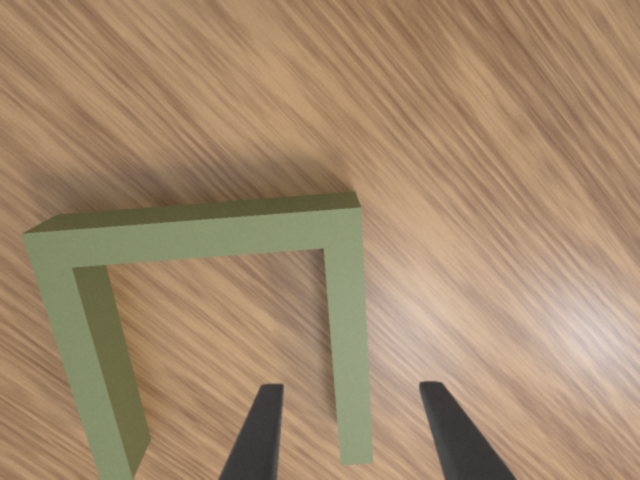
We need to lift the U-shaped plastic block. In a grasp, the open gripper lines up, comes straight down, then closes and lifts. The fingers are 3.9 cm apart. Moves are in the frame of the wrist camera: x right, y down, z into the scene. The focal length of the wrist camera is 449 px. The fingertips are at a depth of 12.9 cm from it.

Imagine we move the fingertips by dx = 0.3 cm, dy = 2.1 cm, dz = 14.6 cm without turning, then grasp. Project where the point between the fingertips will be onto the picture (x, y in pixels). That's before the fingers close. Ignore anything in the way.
(340, 343)

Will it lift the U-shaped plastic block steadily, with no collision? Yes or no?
Yes

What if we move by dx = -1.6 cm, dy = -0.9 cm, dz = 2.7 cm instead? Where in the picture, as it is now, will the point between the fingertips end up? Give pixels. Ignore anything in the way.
(300, 335)

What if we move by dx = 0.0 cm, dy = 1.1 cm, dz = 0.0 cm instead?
(351, 424)
